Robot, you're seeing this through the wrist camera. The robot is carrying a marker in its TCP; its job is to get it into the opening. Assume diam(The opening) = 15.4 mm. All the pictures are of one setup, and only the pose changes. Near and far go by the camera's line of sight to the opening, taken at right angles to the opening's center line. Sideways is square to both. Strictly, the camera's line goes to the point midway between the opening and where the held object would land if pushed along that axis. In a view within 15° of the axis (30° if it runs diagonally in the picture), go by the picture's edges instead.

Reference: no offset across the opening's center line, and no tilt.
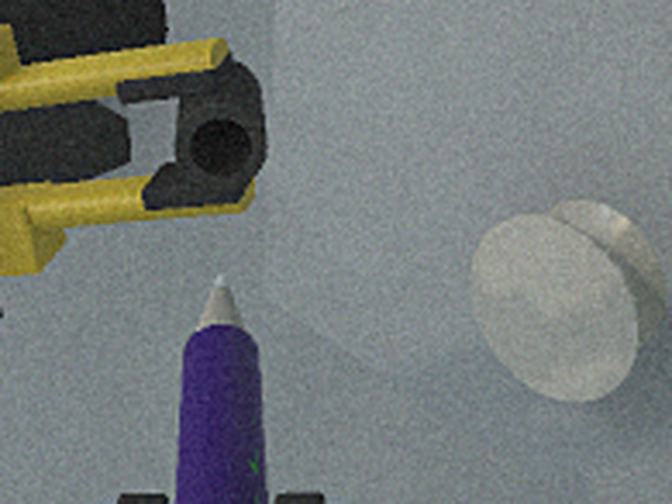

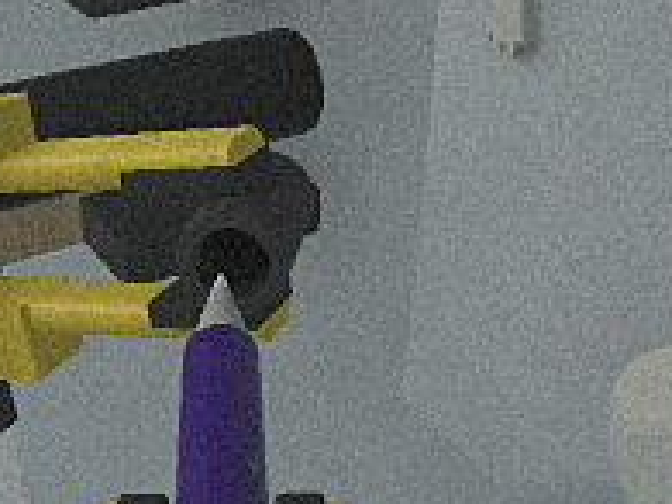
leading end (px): (221, 276)

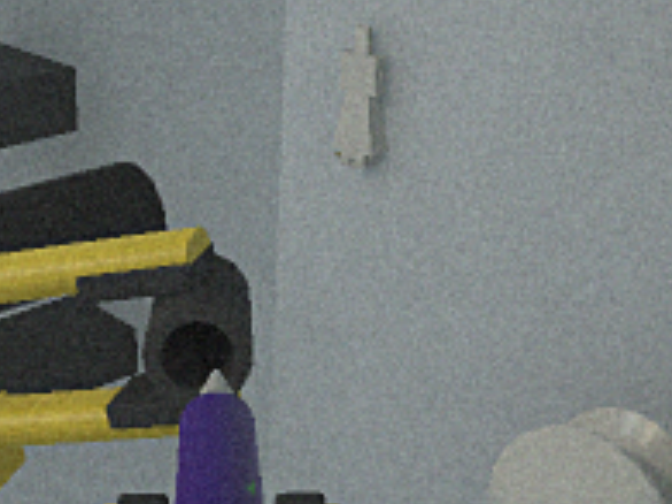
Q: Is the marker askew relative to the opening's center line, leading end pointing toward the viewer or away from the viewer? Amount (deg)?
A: away, 3°
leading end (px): (216, 372)

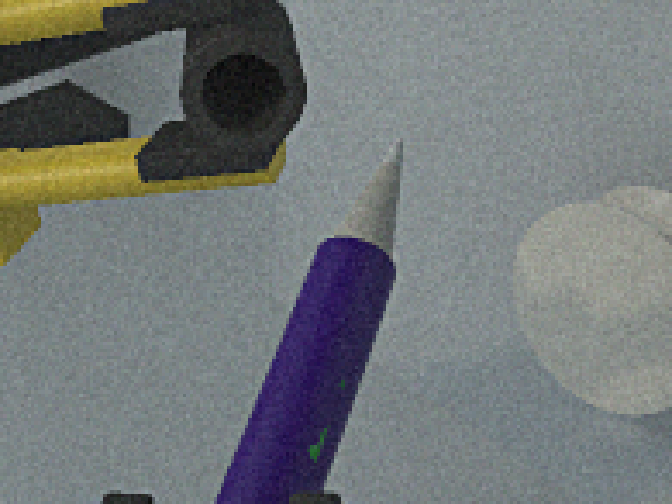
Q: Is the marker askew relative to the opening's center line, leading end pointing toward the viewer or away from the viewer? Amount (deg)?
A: toward, 19°
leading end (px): (400, 140)

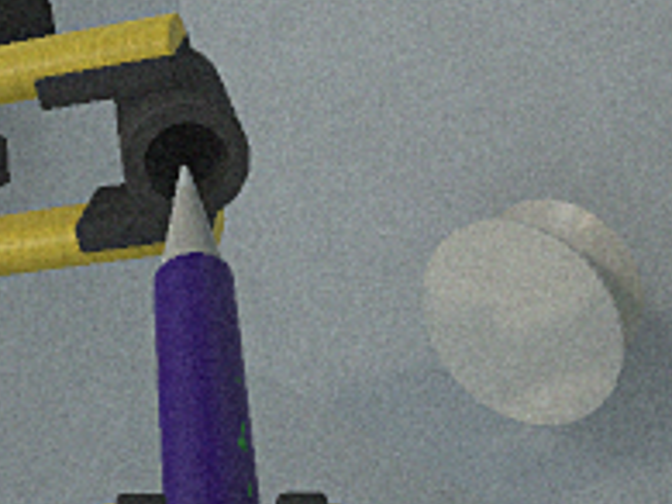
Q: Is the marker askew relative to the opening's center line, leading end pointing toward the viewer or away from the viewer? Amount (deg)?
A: toward, 16°
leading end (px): (184, 168)

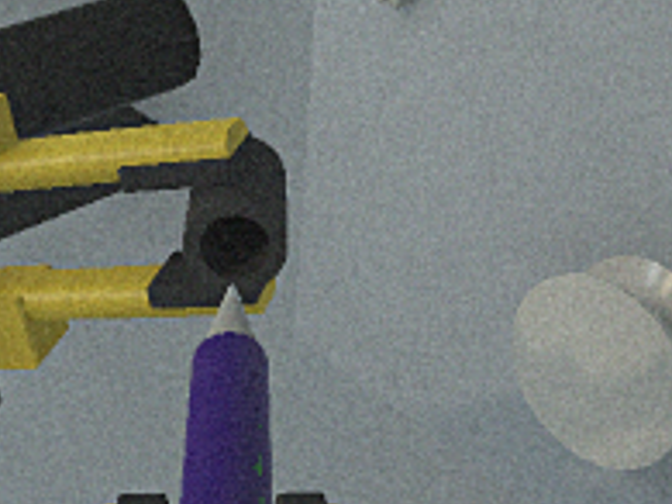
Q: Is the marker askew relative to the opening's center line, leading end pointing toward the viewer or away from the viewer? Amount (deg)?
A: away, 2°
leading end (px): (232, 288)

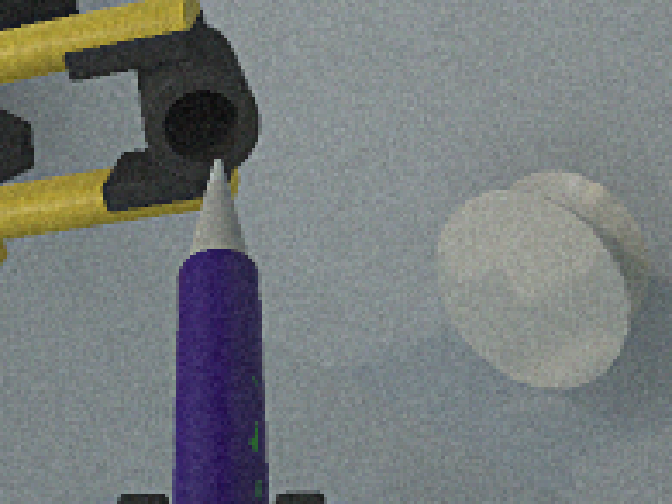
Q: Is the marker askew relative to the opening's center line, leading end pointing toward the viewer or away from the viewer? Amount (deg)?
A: toward, 16°
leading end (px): (218, 161)

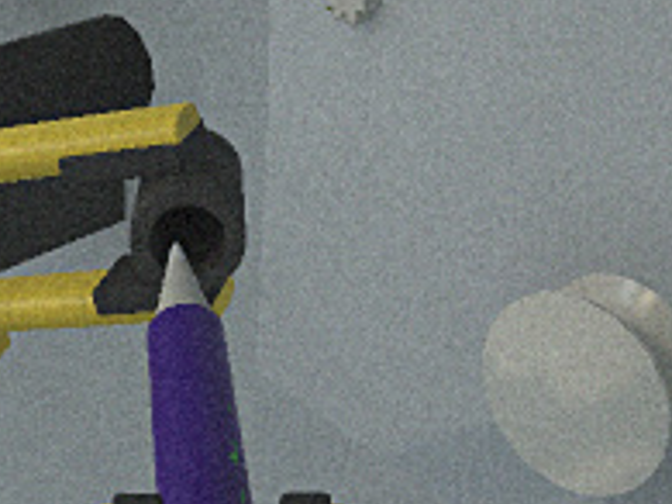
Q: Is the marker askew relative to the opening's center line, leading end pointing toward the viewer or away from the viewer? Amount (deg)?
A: toward, 7°
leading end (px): (176, 246)
